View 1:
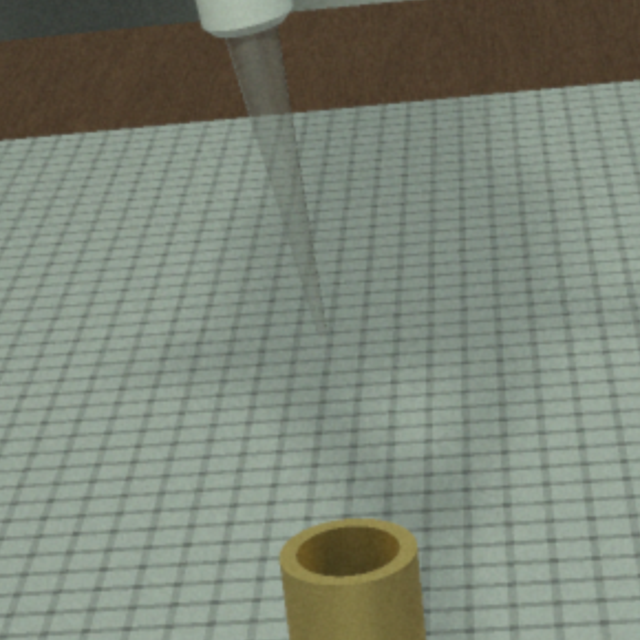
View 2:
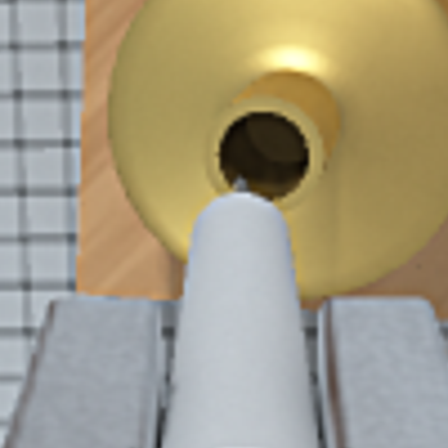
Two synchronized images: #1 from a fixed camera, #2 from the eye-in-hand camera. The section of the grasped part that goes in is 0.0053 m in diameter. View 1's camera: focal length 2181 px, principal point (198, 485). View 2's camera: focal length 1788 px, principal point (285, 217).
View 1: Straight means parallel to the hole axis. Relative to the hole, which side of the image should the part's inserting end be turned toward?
Left
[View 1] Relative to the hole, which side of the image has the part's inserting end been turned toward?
Right
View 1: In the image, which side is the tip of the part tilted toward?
Right
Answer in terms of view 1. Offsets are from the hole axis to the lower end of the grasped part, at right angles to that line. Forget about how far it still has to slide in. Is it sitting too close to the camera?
Yes
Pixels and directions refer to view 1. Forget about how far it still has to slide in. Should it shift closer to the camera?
No
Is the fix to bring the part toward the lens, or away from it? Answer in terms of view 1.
Away from the lens, 1 mm.
